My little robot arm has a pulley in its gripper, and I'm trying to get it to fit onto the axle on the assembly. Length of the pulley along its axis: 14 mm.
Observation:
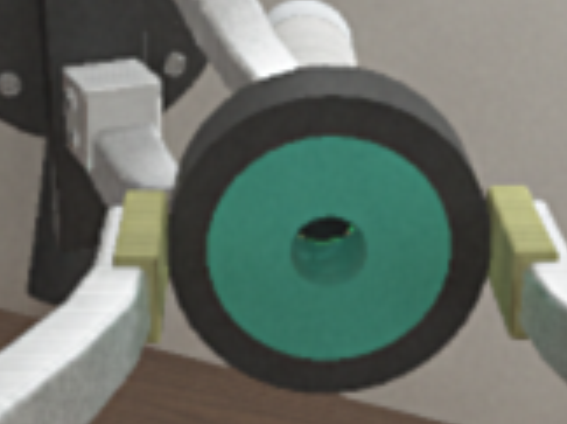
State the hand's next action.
It's lined up and straight, so guide it straight on.
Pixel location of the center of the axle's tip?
x=323, y=209
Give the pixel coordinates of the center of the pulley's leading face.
x=323, y=210
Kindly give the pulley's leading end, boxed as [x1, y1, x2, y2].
[172, 63, 475, 344]
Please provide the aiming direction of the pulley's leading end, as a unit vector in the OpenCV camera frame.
[0.00, -0.42, 0.91]
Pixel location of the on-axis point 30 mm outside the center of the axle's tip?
x=336, y=311
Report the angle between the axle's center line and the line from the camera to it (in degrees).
22 deg
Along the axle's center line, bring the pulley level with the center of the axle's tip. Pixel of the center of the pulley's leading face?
x=323, y=209
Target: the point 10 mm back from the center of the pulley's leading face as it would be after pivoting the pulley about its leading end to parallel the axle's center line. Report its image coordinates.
x=327, y=240
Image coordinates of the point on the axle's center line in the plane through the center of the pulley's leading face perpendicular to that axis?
x=323, y=210
